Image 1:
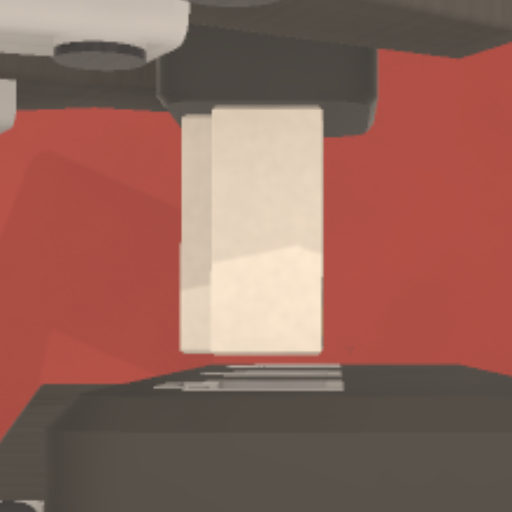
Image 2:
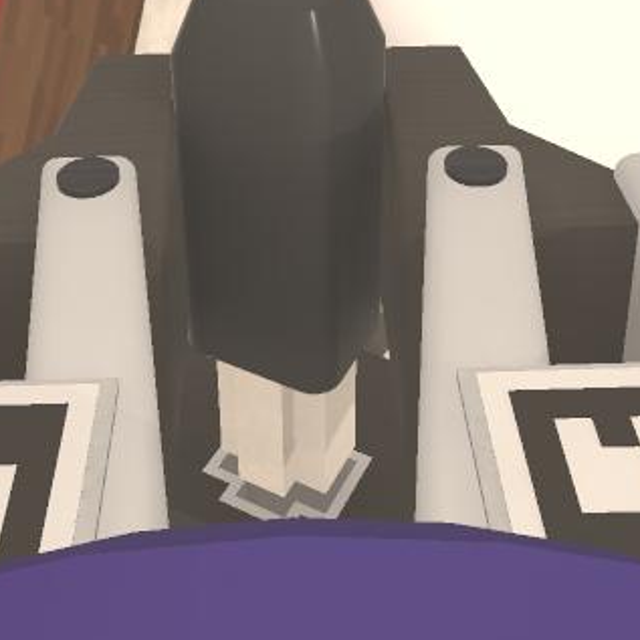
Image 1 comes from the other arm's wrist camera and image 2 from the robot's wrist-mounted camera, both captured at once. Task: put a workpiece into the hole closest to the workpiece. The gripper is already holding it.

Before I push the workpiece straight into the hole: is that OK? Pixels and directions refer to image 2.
Yes. It's lined up and straight, so guide it straight in.
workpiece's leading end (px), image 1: (270, 353)
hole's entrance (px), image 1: (269, 385)
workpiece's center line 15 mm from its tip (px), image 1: (271, 120)
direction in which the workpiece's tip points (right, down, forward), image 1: [0.00, 1.00, -0.04]
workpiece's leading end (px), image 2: (288, 449)
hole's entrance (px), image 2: (287, 464)
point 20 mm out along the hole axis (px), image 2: (283, 306)
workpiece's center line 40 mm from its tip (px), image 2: (280, 103)
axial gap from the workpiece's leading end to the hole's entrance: 2.0 mm
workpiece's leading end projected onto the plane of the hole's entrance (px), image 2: (289, 464)
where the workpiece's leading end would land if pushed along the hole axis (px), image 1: (270, 385)
